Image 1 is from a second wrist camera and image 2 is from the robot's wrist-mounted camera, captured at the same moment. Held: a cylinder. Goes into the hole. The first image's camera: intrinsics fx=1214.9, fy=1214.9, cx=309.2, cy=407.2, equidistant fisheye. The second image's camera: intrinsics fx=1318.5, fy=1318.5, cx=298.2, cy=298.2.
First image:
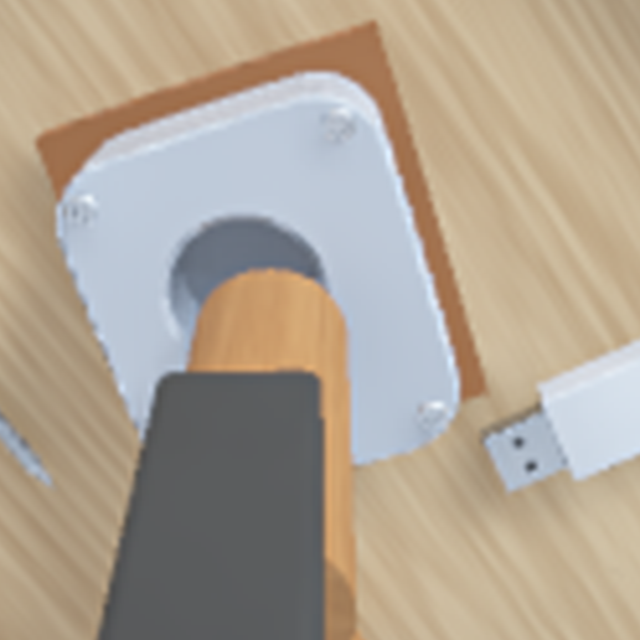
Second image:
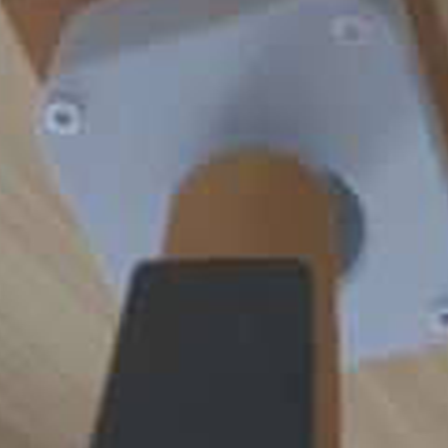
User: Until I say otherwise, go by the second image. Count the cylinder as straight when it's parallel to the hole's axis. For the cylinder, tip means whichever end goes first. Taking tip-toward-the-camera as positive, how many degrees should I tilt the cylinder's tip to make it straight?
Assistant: 6 degrees
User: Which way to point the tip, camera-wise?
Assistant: Toward the camera.
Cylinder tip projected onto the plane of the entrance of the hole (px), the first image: (272, 327)
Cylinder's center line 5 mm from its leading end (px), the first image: (269, 356)
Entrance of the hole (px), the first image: (243, 296)
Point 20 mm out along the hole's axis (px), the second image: (281, 323)
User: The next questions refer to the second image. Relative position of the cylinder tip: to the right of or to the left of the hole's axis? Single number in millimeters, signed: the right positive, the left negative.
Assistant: -4
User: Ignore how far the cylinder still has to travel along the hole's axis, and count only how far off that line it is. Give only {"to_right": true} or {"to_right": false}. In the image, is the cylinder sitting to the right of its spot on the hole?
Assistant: {"to_right": false}
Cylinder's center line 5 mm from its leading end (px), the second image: (250, 242)
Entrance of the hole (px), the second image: (284, 234)
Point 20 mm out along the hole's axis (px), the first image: (233, 347)
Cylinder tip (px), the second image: (252, 225)
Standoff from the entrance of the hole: 5 mm
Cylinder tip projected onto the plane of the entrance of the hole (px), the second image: (253, 204)
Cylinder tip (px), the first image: (271, 340)
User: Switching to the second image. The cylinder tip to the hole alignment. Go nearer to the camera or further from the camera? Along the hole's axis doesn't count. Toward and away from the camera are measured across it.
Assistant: Further
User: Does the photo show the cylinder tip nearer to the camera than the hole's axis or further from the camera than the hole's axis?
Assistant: Nearer
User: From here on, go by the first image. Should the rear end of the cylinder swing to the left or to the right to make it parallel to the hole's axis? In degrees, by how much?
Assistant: Left, 1°
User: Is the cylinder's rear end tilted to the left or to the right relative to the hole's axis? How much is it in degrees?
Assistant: Right, 1°
